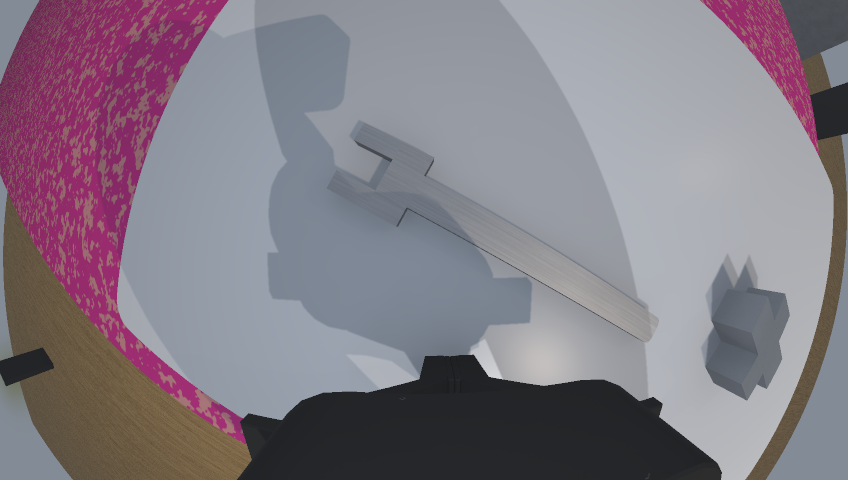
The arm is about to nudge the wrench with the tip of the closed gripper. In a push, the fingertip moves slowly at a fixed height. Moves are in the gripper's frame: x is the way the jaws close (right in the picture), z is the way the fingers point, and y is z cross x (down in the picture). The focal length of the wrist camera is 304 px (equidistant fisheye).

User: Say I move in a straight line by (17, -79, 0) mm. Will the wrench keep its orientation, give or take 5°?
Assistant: No.
